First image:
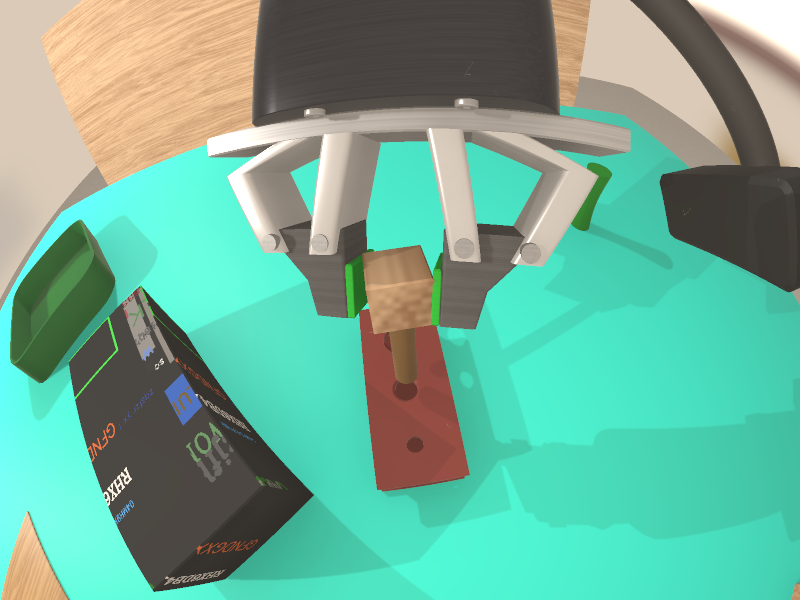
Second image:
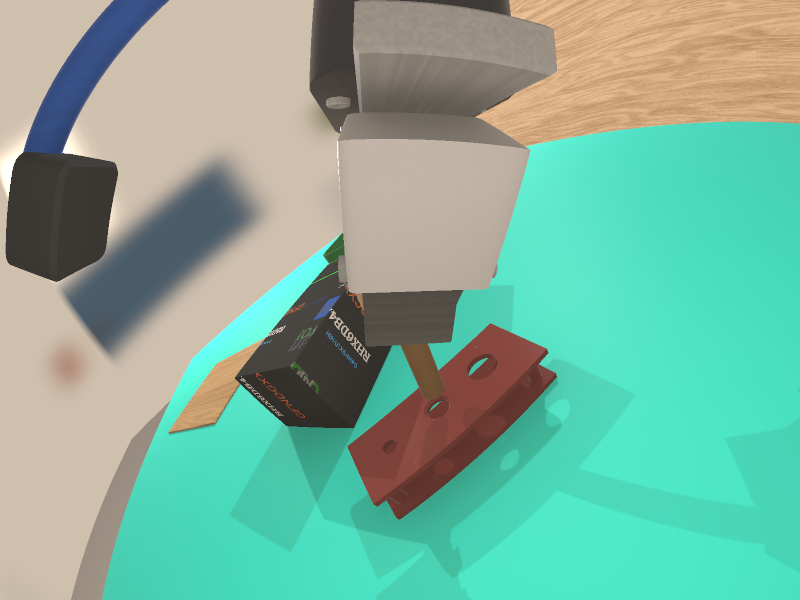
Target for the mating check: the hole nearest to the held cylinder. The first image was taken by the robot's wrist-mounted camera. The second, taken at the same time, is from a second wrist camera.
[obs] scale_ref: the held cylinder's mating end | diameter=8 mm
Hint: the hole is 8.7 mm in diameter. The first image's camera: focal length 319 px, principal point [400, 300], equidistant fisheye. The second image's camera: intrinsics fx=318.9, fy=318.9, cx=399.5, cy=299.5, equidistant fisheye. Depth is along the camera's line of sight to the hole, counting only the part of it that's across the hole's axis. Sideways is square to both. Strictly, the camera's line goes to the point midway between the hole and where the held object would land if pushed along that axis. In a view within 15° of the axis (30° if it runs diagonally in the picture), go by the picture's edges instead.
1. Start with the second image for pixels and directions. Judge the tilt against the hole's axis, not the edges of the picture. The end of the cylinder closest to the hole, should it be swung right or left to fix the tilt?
It should be swung right.

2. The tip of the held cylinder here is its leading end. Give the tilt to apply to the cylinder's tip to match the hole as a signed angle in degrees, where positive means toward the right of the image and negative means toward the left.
+11.9°

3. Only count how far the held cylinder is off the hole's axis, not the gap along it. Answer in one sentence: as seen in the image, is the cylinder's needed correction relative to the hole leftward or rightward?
Its needed correction is leftward.

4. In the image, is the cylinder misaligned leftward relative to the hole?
No
